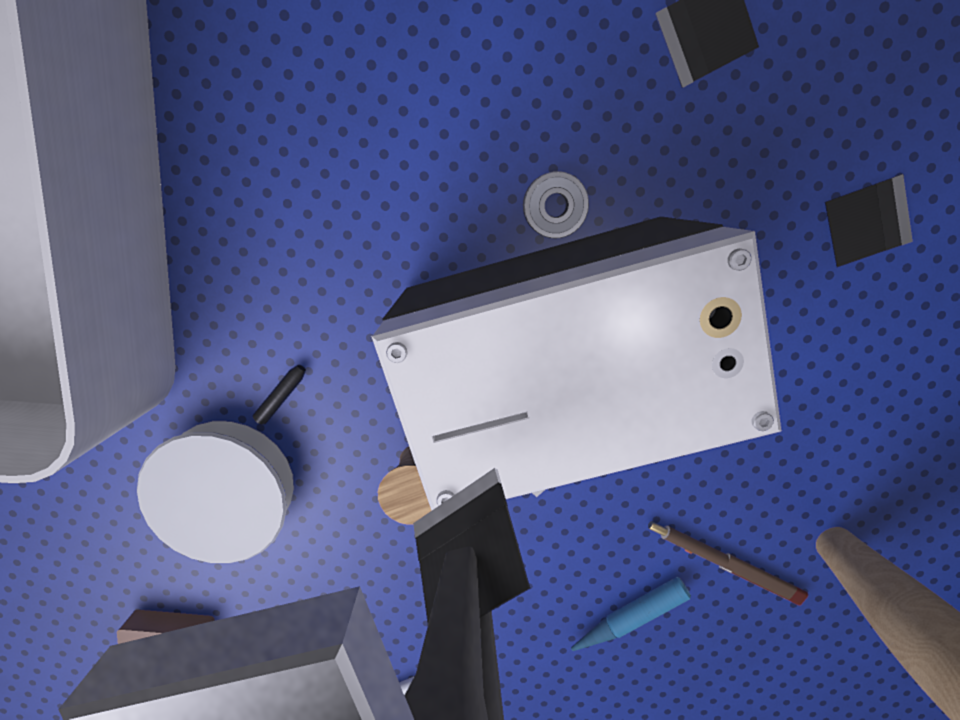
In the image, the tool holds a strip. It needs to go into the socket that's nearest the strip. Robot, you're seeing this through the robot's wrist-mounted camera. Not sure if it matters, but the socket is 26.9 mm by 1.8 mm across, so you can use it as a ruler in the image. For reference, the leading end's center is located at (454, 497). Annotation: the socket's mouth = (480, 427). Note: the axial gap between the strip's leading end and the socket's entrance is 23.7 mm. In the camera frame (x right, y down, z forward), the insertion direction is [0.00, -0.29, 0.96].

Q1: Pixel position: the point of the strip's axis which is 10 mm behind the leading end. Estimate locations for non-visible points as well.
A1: (461, 534)
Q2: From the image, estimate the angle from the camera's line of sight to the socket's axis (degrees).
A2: 24 degrees
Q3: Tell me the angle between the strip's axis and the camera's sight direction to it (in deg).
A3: 57 degrees
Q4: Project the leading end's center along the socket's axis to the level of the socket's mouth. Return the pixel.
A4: (457, 452)
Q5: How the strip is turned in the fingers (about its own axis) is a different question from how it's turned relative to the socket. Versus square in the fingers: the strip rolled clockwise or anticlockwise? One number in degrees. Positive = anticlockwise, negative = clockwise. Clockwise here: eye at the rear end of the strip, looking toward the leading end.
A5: 28
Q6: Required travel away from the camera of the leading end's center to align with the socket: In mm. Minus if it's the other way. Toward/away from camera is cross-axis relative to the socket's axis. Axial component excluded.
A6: -7.9
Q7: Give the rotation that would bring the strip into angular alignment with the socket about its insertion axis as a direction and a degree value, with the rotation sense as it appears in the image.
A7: clockwise 27 deg
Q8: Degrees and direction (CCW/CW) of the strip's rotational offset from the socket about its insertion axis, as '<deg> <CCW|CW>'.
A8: 27 CCW
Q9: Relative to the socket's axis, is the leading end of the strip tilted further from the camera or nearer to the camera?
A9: Nearer
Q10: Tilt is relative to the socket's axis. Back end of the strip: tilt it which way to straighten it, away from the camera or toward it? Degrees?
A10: Toward the camera, 25°
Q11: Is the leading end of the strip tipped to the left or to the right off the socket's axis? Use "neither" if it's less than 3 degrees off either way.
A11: Left
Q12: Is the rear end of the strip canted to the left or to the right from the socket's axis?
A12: Right
